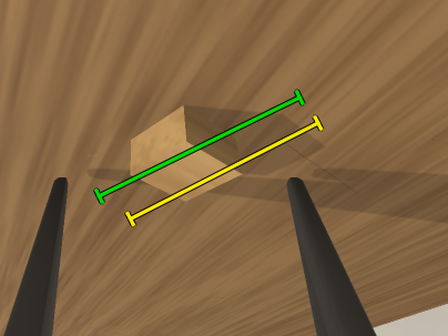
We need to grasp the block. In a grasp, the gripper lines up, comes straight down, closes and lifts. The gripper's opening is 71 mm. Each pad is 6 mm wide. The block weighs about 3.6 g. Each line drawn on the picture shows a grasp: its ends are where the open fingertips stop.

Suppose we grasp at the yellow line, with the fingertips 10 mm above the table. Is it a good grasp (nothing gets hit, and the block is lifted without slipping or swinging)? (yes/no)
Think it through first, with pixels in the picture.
Open fingertips: (130, 218) and (318, 123)
Way in: clear.
The fingers overlap it by 3 mm from their tips.
Width at the pads: 21 mm
Once gripped, the pads press on it head-on.
Weight: about 3.6 g
Center of mass: (184, 156), 10 mm horizontally from the middle of where it's gripped
The pads can hold that.
Answer: yes
